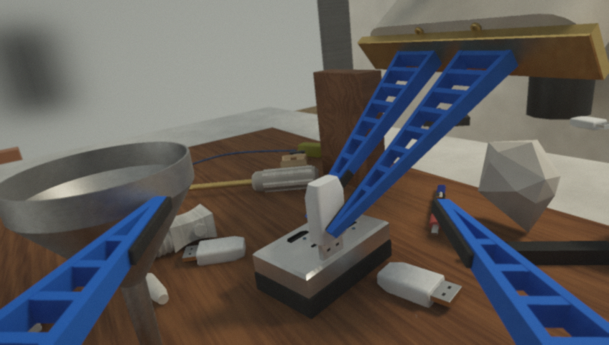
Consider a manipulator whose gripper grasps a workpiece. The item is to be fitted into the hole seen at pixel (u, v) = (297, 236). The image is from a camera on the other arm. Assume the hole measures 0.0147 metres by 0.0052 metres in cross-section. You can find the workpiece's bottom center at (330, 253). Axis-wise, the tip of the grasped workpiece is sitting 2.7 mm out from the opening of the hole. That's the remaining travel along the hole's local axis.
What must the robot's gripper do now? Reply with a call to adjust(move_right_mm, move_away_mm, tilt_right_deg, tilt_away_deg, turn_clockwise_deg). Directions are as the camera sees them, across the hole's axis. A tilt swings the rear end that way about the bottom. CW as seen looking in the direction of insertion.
adjust(-15.5, 26.2, 0, 0, -1)
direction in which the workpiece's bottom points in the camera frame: [0.11, 0.94, 0.32]
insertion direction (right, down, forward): [0.11, 0.94, 0.32]
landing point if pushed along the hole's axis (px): (330, 258)
